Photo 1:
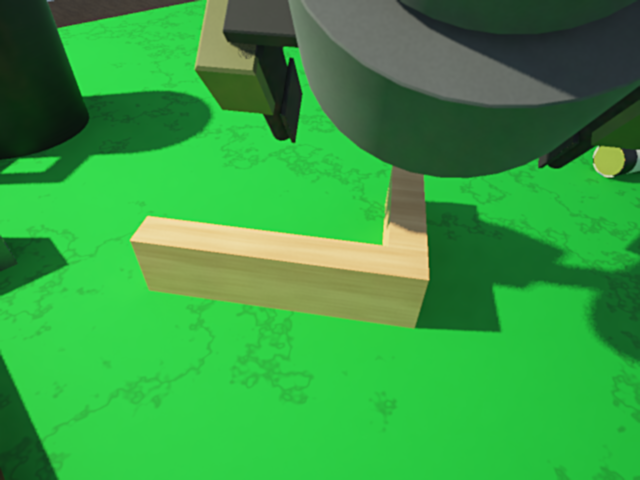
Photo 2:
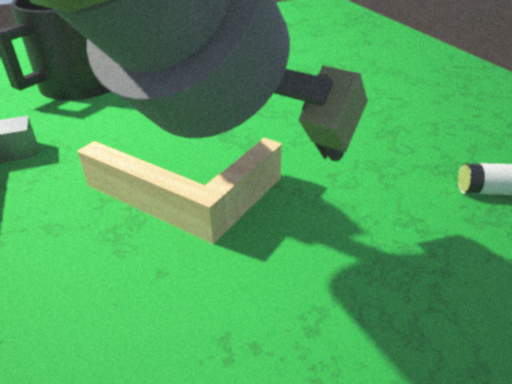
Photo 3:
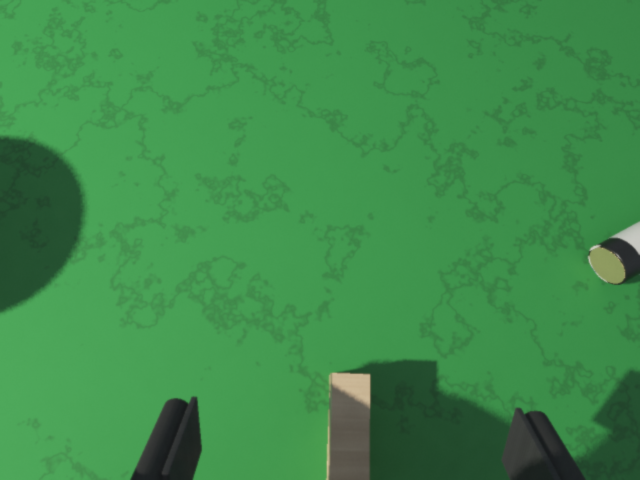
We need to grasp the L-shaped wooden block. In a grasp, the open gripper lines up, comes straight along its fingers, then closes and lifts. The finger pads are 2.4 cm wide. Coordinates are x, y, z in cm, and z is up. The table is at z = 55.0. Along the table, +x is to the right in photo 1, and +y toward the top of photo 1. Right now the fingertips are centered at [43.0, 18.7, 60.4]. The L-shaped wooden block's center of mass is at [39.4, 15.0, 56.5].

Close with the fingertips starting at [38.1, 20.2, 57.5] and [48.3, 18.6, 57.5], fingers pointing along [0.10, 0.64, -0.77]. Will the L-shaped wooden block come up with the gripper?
Yes.
